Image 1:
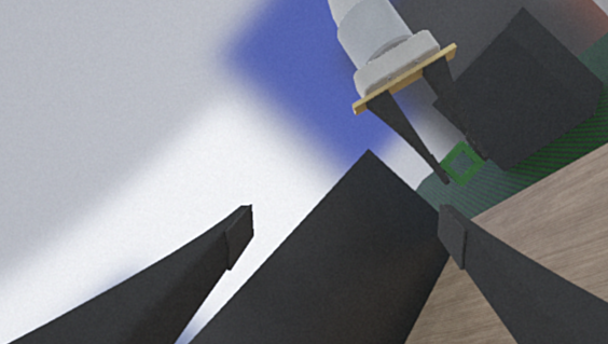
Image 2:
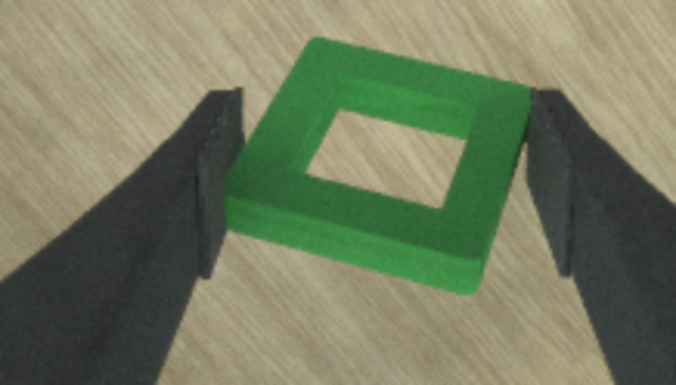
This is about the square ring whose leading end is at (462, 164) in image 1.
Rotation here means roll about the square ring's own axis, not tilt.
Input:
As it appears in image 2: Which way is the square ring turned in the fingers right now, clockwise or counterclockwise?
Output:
Clockwise
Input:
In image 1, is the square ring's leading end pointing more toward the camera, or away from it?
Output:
Toward
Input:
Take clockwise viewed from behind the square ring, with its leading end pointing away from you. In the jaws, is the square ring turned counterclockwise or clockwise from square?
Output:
Clockwise
